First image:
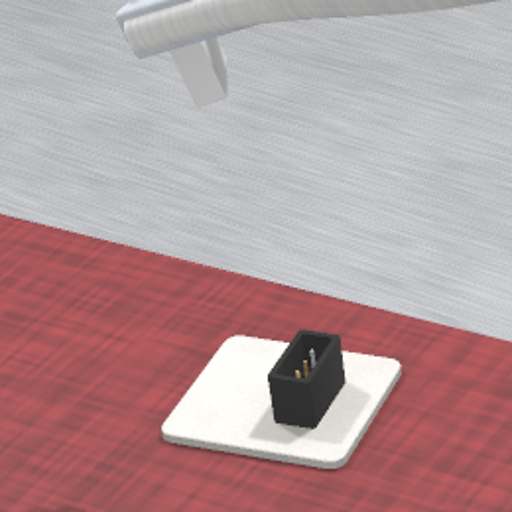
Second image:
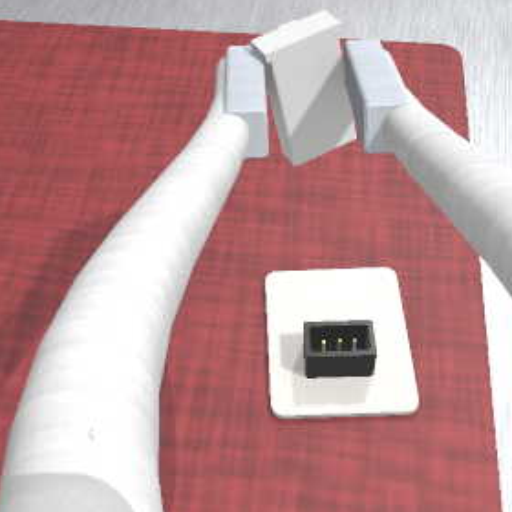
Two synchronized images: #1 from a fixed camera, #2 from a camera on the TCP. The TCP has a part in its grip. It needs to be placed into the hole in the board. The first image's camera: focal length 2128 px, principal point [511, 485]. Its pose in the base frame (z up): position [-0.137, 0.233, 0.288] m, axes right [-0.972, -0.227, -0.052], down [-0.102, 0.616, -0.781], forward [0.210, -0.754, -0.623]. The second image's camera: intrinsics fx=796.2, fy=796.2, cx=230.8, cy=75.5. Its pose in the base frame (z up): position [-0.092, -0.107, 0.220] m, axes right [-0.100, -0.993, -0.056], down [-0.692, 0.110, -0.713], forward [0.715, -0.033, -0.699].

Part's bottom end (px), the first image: [212, 83]
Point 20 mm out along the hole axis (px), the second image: [342, 300]
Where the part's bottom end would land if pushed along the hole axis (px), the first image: [255, 365]
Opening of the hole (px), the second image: [339, 338]
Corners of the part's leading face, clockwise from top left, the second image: [281, 152], [342, 124], [358, 138], [295, 167]
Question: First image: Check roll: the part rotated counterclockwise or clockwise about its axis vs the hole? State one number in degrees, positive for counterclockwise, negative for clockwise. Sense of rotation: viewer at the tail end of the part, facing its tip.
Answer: 24
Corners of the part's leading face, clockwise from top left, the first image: [196, 68], [227, 58], [227, 98], [196, 108]
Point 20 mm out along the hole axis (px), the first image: [293, 281]
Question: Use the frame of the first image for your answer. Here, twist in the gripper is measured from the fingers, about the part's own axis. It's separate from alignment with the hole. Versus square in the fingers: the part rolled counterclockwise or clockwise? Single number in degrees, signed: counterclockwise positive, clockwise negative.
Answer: 23
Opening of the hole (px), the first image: [304, 355]
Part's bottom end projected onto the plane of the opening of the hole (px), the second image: [314, 308]
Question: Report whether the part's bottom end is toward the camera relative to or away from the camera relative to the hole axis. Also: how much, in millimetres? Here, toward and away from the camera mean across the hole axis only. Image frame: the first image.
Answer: 1.1 mm toward
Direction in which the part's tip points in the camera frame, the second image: [0.22, 0.82, 0.52]
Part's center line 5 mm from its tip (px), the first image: [202, 63]
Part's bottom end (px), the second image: [319, 145]
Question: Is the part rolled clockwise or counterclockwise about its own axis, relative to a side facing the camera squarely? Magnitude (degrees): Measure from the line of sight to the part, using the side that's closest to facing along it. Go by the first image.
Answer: 13° clockwise
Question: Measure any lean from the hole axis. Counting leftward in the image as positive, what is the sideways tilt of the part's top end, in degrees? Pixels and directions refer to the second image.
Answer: 11°
